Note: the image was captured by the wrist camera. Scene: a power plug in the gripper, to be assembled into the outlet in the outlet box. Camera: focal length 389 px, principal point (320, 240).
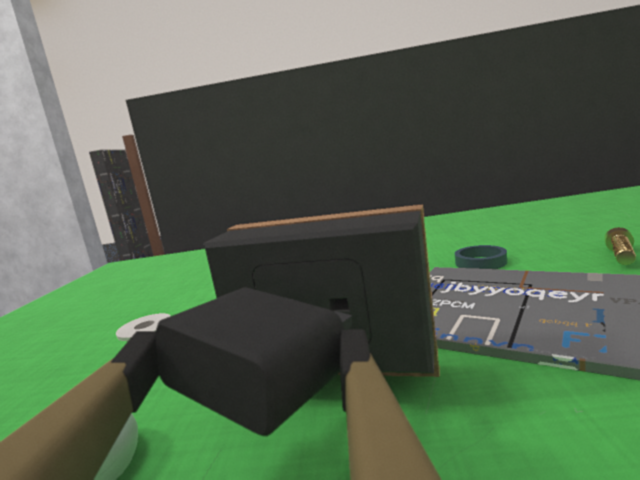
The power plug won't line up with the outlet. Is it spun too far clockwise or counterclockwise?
It's spun 9.1° too far clockwise.

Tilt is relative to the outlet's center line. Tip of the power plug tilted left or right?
Right

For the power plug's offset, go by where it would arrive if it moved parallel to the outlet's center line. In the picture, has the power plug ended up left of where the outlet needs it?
No

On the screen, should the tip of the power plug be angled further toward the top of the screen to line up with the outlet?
Yes

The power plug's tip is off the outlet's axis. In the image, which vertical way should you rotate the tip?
Up

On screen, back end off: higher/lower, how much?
Higher, 3.1°

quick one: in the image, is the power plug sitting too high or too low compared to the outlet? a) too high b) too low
a
